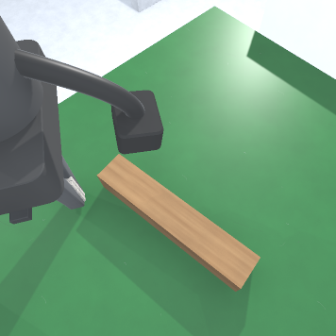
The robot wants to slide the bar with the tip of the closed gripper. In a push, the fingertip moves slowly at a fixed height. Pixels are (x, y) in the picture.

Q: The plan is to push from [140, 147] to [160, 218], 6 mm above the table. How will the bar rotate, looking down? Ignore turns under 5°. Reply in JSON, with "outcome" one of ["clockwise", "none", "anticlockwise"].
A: {"outcome": "anticlockwise"}
